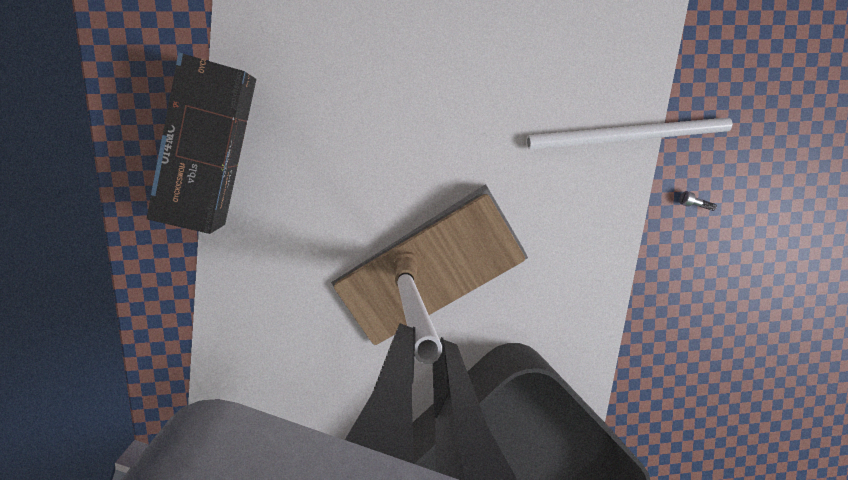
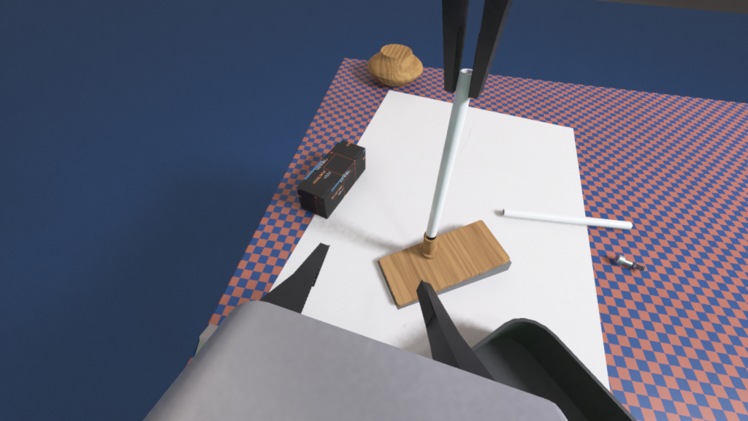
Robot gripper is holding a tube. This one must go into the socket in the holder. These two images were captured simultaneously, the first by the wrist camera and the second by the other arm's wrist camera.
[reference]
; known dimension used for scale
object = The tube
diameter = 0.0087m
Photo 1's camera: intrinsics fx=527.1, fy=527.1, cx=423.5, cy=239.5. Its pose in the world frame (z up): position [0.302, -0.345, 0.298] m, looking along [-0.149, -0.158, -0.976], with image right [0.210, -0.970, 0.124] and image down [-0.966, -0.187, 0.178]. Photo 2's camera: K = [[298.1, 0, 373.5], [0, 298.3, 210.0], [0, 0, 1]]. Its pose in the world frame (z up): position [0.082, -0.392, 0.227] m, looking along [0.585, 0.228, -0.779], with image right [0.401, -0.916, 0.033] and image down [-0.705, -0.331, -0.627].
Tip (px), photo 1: (405, 282)
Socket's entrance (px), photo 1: (405, 280)
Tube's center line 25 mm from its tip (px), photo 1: (408, 290)
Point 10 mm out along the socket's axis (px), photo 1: (405, 286)
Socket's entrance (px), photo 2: (430, 235)
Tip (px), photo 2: (431, 233)
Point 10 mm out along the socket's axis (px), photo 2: (431, 229)
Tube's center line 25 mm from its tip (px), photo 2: (435, 212)
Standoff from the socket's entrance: 3.5 mm
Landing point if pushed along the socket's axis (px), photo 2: (430, 235)
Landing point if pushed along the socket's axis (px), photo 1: (405, 280)
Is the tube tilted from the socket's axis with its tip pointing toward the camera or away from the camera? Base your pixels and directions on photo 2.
Toward
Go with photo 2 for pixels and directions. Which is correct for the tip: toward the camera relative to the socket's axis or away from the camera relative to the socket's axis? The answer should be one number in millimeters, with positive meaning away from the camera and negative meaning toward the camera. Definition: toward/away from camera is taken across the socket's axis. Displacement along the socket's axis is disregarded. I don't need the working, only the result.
0.0
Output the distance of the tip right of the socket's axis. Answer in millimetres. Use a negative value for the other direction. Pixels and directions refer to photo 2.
-0.1
